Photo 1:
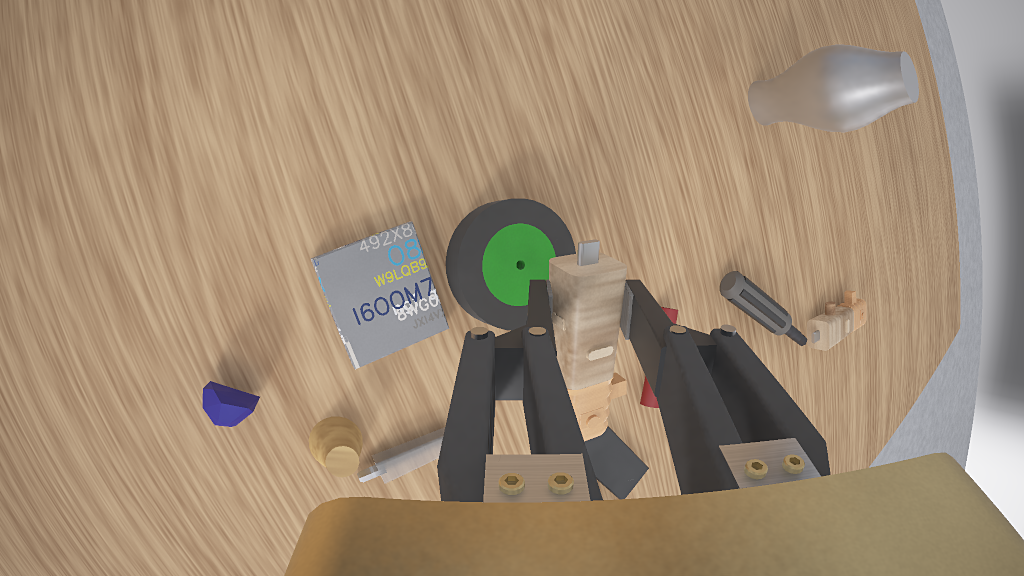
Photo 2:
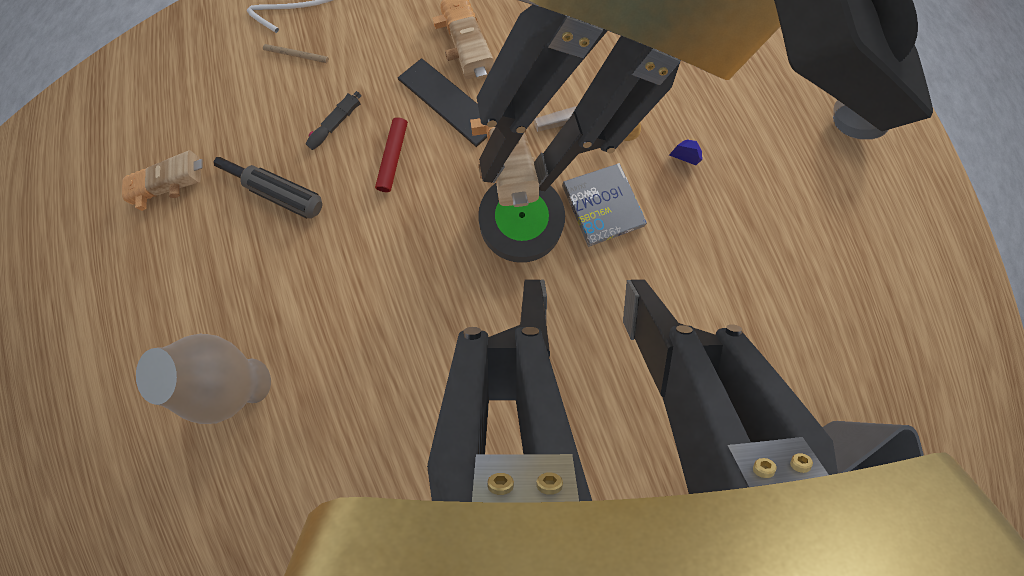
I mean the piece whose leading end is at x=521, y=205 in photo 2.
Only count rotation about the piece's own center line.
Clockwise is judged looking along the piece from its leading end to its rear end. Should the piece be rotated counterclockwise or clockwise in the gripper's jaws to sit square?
Clockwise

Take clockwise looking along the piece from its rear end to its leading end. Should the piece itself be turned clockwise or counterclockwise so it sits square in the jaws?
Counterclockwise

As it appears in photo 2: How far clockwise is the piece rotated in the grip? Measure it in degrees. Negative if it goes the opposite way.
-26.7

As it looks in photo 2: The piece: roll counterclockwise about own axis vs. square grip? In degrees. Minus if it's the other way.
+26.7
